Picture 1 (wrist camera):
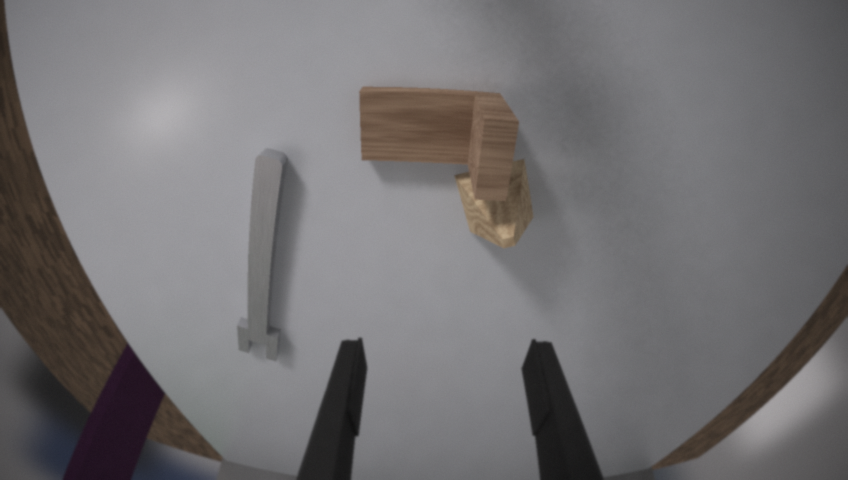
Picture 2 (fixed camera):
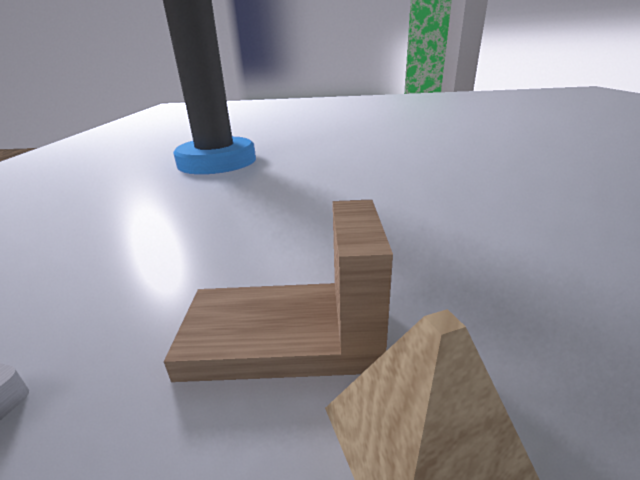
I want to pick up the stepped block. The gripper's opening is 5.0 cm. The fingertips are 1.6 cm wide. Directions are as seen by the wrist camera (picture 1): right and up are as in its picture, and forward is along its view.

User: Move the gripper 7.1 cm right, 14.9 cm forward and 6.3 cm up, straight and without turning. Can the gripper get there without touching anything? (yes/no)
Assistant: no

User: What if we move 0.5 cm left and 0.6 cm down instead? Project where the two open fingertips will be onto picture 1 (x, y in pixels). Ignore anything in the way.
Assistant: (350, 371) and (510, 373)

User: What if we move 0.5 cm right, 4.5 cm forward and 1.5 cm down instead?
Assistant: (392, 354) and (507, 354)
